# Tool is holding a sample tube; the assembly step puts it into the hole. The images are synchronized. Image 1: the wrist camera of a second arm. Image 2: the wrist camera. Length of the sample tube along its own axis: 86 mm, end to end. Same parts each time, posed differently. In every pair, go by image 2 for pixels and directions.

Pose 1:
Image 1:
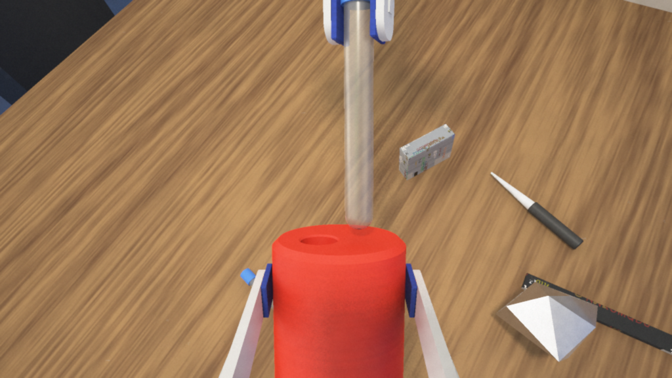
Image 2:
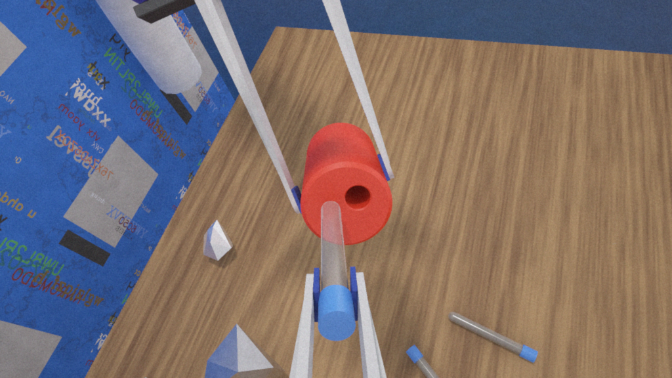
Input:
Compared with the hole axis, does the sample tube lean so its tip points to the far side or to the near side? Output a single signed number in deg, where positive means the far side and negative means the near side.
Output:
0

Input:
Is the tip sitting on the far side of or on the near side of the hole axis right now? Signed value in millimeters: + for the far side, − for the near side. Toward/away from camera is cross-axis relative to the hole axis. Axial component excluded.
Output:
1.0

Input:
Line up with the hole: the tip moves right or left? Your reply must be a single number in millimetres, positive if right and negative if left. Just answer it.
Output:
14.0
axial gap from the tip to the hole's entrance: 4.4 mm

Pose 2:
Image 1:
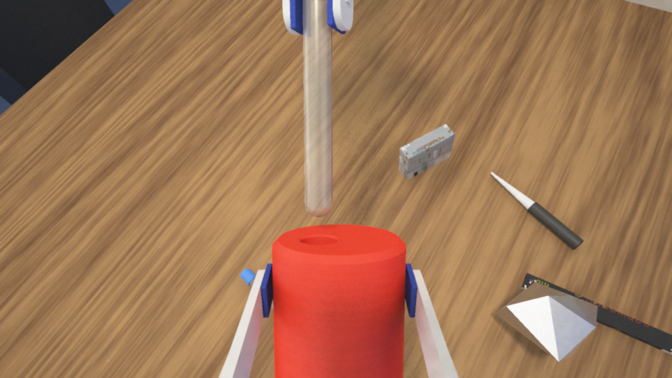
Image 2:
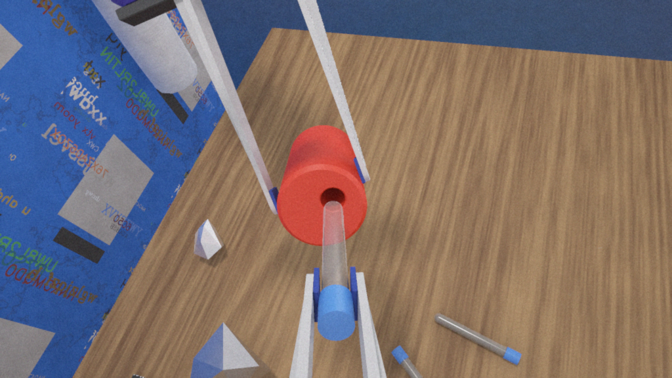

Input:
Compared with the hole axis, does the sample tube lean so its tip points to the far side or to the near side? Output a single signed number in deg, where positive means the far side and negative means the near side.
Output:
0

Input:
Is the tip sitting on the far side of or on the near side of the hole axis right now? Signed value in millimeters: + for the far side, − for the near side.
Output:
0.0

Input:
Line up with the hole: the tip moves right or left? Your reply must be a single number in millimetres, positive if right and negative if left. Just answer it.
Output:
0.0
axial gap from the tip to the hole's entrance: 8.1 mm

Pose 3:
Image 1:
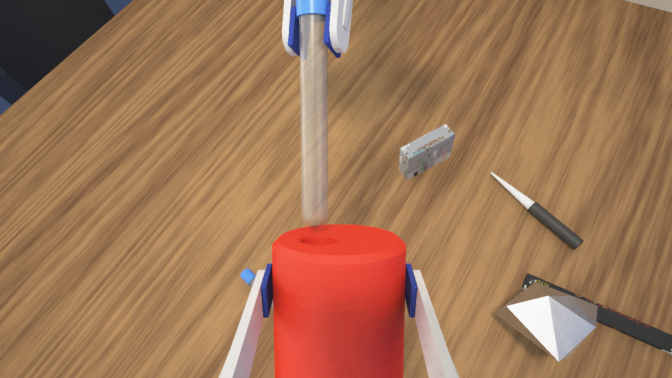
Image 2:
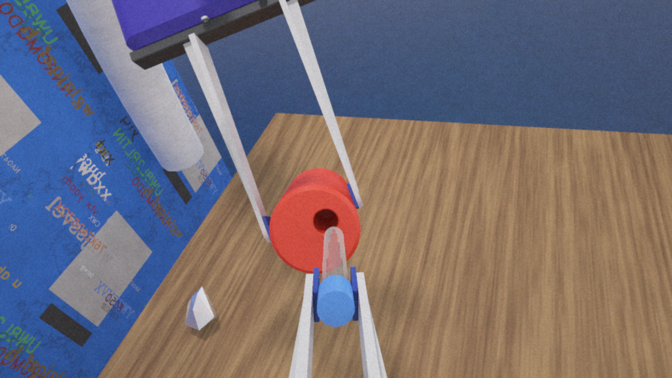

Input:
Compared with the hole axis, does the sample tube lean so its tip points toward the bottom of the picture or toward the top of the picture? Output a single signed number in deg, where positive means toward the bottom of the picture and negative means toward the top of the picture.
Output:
0

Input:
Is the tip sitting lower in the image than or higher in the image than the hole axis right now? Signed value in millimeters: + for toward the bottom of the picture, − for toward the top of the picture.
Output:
5.5

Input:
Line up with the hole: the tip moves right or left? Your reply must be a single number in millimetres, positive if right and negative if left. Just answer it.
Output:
-4.0
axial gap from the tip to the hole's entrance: 2.9 mm
